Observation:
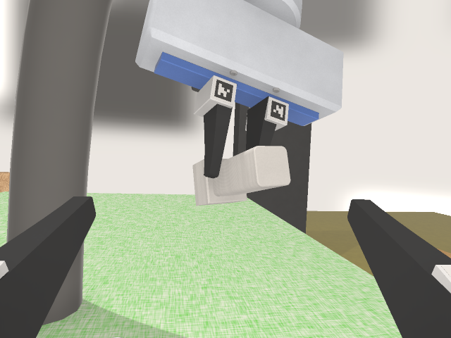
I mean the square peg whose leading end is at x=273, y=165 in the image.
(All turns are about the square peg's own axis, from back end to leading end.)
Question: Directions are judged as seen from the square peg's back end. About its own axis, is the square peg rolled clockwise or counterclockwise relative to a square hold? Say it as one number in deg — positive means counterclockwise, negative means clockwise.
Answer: -14.6

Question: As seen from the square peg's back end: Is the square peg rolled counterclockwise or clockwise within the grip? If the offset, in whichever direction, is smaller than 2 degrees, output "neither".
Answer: clockwise

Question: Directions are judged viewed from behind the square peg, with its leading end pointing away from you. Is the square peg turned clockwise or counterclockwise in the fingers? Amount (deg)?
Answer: clockwise, 14.6 degrees

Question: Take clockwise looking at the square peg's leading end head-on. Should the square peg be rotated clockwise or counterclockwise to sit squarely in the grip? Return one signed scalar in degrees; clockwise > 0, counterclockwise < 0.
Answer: 14.6
